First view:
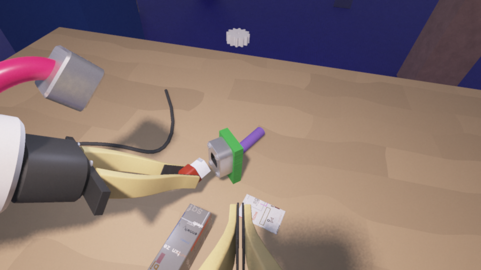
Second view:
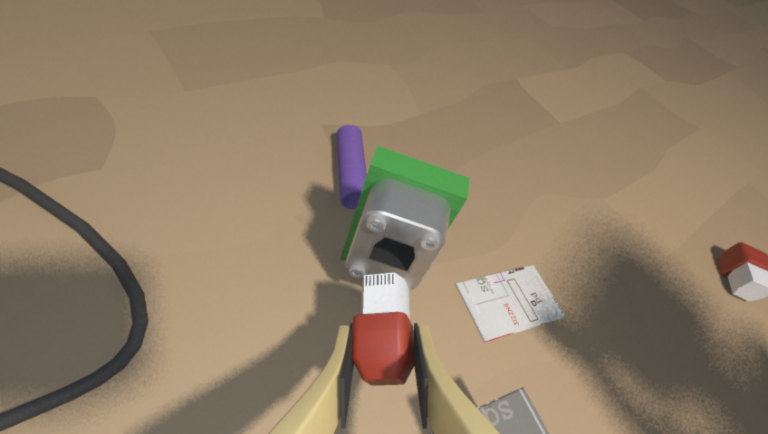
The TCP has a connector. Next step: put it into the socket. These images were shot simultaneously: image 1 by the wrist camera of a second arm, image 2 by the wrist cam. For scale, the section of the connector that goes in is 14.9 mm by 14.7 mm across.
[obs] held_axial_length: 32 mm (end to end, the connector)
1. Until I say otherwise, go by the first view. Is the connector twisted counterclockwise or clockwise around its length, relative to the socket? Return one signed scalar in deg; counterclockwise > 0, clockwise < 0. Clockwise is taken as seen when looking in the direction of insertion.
26
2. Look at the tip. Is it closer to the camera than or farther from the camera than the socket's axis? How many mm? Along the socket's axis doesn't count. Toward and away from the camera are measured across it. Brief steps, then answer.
The first view: tip at (204, 163), socket at (213, 159)
The second view: tip at (384, 281), socket at (393, 253)
Let g be the gap along the axis, d the offset away from the first view's camera, and s the offset downward in the first view
s ≈ 0.5 mm
In the first view it looks 11.3 mm out along the axis: 0.97 g + 0.26 d = 11.3
In the second view it looks -0.8 mm across the axis (right is positive): -0.68 d + 0.73 s = -0.8
Solving: g = 11.2 mm, d = 1.7 mm
=> farther, 1.7 mm
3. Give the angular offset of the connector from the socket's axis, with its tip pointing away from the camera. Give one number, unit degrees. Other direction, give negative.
2
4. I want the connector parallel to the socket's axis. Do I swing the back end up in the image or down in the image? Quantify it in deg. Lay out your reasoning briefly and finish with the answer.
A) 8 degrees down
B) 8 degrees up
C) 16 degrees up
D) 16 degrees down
Tip at (204, 163)
10 mm back along its center line: (197, 169)
If it were straight, that would be at (196, 167)
The difference has a component of 2.5 px down in the image
At about 0.91 px/mm, that's 2.5 / 0.91 = 2.7 mm
Its back end leans asin(2.7 / 10) = 16° that way, so its tip points up in the image
=> C
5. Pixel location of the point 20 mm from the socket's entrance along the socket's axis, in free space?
(197, 166)
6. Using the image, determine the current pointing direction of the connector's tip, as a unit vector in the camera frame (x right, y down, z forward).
[0.70, -0.58, 0.42]
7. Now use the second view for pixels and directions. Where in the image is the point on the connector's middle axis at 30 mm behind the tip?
(384, 374)
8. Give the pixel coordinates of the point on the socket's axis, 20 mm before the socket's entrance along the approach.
(381, 302)
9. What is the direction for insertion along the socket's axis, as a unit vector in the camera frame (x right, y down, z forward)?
[0.21, -0.73, 0.65]
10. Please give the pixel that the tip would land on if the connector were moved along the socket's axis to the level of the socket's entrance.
(390, 255)
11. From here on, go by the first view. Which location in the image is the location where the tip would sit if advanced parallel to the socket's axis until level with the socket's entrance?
(213, 160)
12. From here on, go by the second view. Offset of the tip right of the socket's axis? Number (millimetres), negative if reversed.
-0.8
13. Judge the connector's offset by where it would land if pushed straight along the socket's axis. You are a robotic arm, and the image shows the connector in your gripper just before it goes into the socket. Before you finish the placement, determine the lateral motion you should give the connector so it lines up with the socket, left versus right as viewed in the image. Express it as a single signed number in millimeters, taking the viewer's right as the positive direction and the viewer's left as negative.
+0.8 mm
